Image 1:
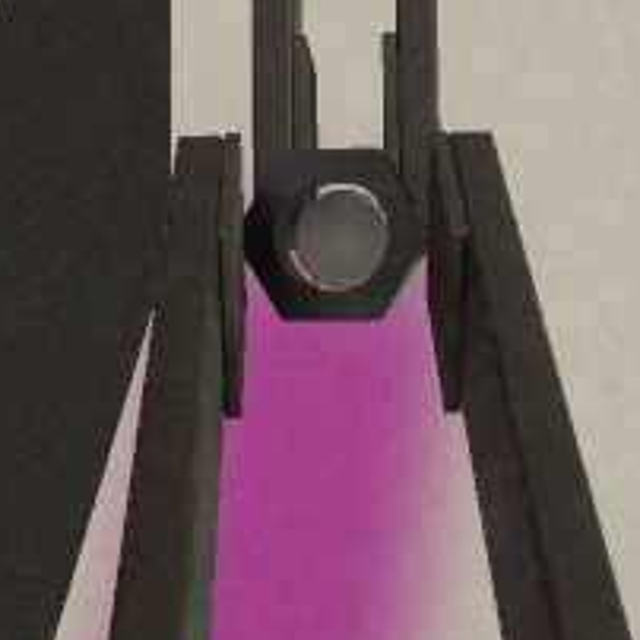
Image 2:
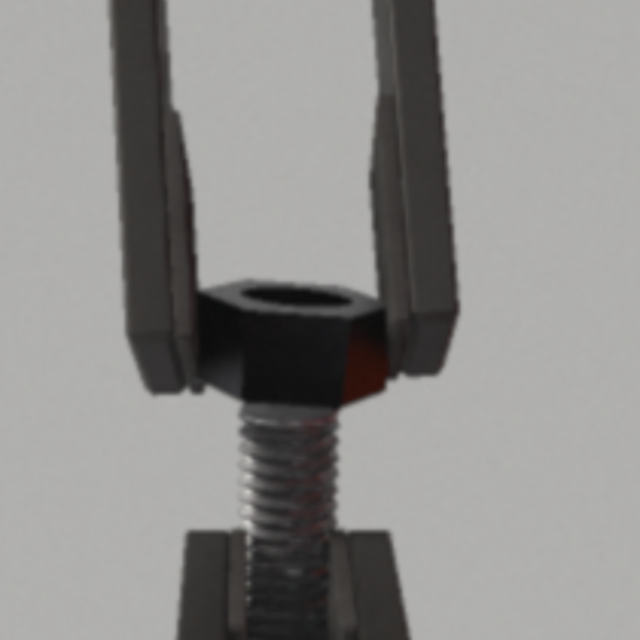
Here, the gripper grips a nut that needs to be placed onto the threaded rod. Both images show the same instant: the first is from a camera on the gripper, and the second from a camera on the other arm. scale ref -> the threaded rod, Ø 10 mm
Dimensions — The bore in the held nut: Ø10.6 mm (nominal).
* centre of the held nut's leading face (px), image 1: (341, 237)
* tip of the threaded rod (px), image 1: (342, 238)
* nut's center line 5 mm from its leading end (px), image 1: (335, 236)
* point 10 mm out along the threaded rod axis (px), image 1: (337, 234)
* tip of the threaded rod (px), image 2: (289, 406)
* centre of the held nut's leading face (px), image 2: (289, 387)
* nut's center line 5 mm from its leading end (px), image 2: (293, 334)
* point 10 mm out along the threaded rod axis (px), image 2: (290, 301)
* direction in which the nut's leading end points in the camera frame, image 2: [-0.07, 0.93, 0.37]
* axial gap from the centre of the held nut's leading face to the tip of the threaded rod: 1.9 mm
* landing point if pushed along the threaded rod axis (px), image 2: (289, 406)
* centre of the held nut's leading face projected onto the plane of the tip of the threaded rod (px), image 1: (342, 238)
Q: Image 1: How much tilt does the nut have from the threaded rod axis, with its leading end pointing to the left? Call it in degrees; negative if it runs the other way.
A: -4
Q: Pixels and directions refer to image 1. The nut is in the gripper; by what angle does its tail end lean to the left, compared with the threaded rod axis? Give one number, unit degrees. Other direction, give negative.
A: 4
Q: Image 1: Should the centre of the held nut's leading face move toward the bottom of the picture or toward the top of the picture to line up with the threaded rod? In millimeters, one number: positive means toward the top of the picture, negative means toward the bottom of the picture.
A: 0.0
